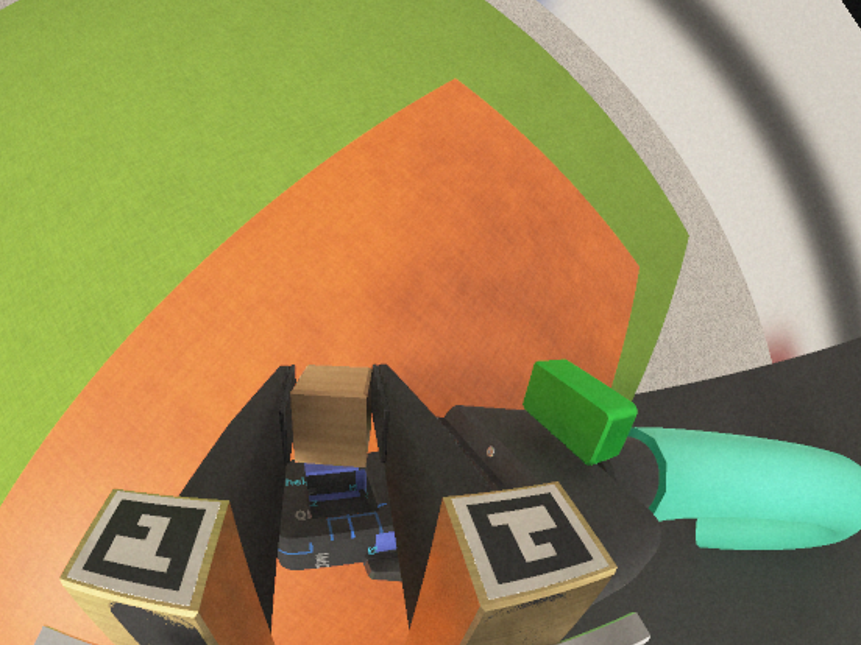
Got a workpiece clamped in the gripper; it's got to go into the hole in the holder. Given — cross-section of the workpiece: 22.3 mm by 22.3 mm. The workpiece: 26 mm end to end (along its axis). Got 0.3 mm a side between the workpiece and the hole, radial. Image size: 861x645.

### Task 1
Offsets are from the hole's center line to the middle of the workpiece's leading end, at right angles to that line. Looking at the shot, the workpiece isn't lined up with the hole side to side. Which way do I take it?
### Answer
Right

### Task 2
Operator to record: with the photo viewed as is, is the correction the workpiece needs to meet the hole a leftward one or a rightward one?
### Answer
Rightward

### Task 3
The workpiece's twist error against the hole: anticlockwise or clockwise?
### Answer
The twist error is clockwise.

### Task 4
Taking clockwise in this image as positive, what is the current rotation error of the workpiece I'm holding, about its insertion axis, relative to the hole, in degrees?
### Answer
+18°

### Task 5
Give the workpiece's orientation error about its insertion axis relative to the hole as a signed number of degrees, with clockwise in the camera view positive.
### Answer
18°

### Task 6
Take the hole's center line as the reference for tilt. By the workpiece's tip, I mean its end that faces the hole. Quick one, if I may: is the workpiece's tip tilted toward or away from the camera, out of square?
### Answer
Toward

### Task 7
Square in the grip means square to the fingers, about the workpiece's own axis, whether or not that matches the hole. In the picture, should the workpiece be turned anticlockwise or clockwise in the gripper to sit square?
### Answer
anticlockwise

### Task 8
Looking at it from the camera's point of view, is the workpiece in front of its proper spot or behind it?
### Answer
behind
